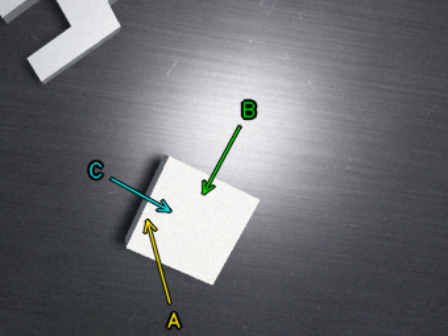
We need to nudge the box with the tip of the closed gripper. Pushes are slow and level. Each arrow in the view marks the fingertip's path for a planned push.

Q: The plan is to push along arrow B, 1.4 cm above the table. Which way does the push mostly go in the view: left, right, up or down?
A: down

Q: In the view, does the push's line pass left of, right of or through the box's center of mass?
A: Through it

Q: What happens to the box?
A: It slides along with almost no turn.
